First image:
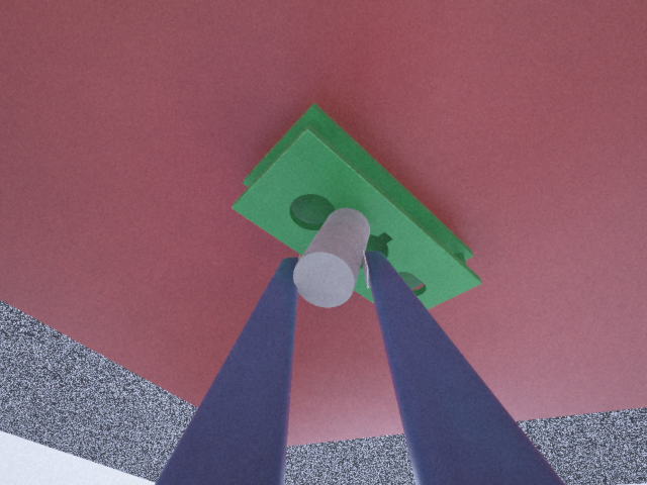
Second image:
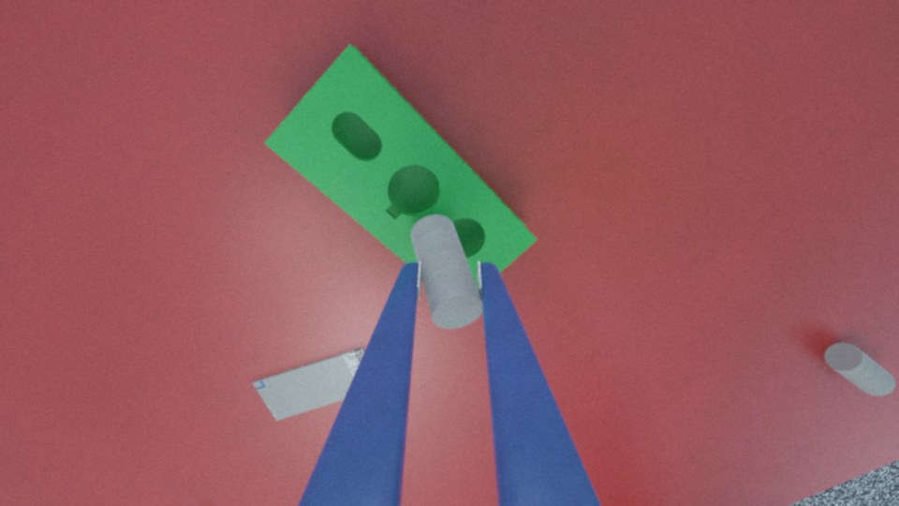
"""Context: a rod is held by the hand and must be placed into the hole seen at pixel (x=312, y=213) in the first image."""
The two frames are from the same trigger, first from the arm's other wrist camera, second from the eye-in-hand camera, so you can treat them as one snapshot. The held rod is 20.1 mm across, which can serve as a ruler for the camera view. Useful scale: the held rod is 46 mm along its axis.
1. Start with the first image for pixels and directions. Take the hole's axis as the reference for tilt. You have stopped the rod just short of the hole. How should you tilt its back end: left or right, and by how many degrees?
Right, 10°

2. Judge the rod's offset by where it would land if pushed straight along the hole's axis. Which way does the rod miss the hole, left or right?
right

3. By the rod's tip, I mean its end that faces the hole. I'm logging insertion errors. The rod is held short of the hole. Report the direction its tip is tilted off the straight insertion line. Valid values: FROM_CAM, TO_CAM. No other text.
FROM_CAM

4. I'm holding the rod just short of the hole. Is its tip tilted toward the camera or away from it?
Away from the camera.

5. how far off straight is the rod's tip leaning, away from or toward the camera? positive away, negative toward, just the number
+19°

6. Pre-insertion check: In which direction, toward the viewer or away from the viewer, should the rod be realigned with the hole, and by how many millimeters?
Toward the viewer, 3 mm

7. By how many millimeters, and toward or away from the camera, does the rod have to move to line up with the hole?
3 mm toward the camera.
